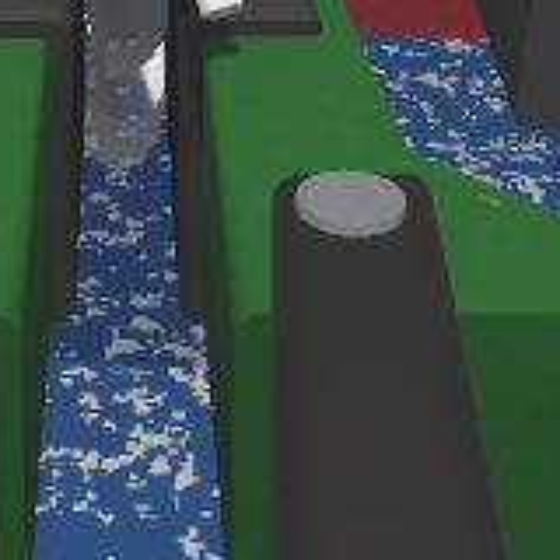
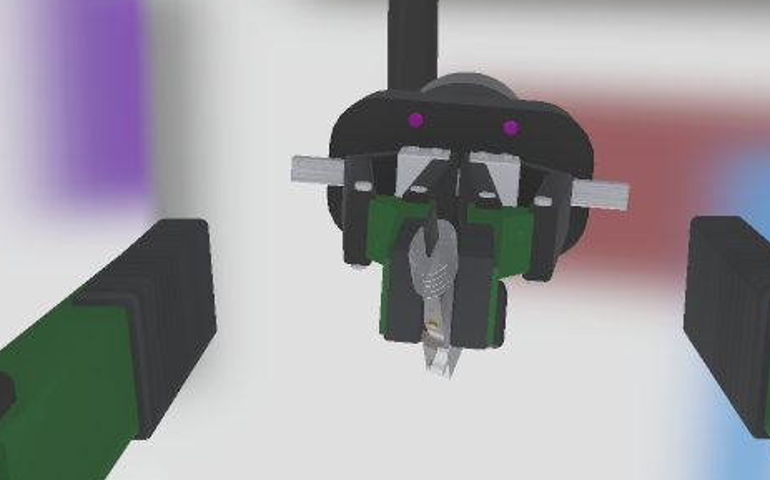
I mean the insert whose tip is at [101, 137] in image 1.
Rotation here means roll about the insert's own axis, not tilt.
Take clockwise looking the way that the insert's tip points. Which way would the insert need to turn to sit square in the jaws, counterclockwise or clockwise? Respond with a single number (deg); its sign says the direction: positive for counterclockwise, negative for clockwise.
-17

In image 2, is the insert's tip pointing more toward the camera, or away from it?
toward

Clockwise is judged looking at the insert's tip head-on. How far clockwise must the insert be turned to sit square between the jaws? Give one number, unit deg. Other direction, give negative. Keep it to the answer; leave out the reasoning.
-17

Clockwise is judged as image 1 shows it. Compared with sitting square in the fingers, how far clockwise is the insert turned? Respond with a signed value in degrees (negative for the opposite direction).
-17

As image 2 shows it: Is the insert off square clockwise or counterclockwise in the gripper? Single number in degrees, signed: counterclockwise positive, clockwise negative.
-17
